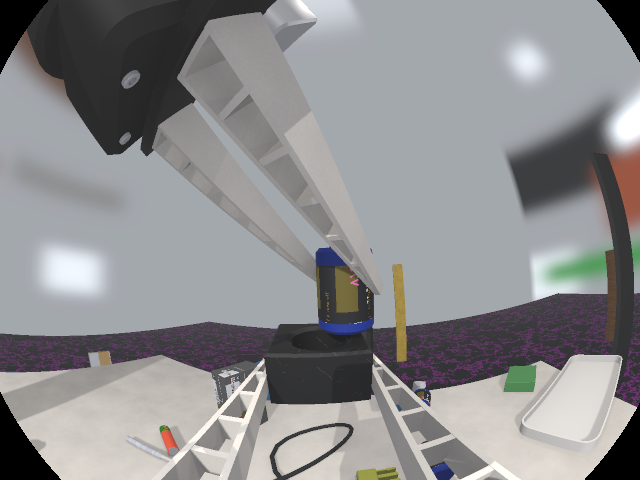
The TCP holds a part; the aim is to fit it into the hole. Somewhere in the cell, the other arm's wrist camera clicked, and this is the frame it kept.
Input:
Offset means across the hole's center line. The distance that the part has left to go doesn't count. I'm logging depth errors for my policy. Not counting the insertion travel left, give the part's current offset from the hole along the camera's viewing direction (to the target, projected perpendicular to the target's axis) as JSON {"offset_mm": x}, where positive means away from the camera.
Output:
{"offset_mm": 2}

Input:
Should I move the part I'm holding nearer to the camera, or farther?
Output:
I should move it nearer.

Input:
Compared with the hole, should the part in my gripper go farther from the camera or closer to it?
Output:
It should go closer to the camera.

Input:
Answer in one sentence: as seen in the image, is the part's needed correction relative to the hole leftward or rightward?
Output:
Its needed correction is leftward.

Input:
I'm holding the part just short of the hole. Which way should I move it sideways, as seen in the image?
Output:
Left.

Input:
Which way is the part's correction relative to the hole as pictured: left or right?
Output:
Left
